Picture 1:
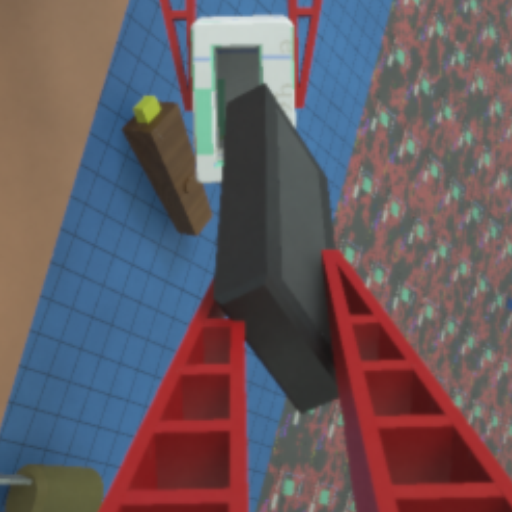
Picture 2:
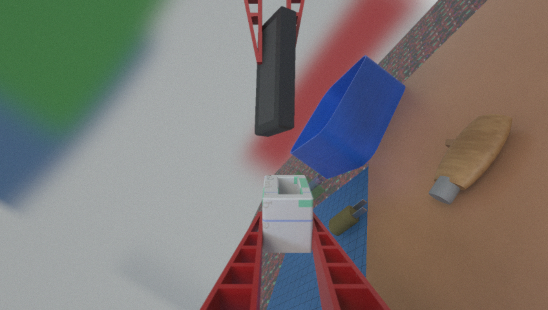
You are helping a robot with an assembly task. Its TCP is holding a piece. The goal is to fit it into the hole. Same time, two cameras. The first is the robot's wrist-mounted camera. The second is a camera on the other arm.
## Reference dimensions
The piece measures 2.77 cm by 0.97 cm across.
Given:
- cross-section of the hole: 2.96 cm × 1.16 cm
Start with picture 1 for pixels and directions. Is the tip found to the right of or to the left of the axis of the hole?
Right
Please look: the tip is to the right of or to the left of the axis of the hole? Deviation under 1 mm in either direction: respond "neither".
Right
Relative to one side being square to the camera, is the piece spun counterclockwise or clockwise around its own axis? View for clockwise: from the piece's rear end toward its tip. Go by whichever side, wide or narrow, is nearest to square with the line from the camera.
Counterclockwise
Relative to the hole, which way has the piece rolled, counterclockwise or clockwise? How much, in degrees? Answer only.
29 degrees counterclockwise
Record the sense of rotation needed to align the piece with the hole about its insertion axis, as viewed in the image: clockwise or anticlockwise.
clockwise
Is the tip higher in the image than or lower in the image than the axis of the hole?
Lower
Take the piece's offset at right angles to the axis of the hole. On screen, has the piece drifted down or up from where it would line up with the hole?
Down
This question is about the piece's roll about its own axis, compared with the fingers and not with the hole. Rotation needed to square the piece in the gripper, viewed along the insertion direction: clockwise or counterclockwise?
Clockwise
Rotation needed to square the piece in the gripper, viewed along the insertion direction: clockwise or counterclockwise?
Clockwise
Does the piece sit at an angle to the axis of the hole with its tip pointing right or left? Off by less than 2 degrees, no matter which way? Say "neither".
neither
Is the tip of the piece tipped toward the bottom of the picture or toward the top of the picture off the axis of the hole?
Up
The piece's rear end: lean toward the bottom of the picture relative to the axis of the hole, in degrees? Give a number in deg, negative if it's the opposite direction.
20
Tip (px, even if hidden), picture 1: (277, 138)
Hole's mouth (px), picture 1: (237, 105)
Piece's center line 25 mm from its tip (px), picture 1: (279, 201)
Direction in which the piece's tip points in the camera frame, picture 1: [0.03, -0.42, 0.91]
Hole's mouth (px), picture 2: (289, 184)
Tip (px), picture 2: (273, 132)
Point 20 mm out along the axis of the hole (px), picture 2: (289, 150)
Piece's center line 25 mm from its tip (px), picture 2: (274, 89)
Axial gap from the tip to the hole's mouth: 29.2 mm
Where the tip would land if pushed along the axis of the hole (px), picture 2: (273, 182)
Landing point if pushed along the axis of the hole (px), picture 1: (273, 119)
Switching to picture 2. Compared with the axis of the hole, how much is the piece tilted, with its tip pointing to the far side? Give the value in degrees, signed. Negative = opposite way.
-20
